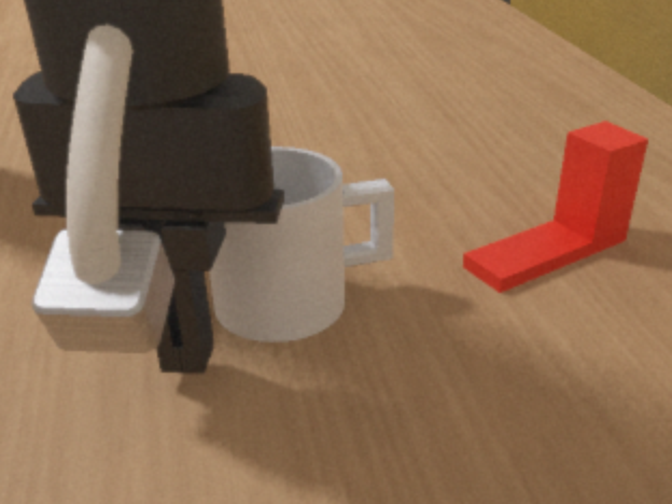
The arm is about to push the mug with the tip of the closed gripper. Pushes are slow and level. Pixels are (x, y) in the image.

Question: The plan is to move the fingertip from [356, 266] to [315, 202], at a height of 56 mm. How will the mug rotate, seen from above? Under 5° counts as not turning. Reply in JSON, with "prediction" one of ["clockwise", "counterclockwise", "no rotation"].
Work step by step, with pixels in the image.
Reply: In the image, it goes mostly up.
The center of mass is at [287, 249]. Projected to the push's height, it's at [285, 209].
The push's line passes right of the center of mass.
Pushing up, right of the center of mass, turns it counterclockwise.
Answer: {"prediction": "counterclockwise"}
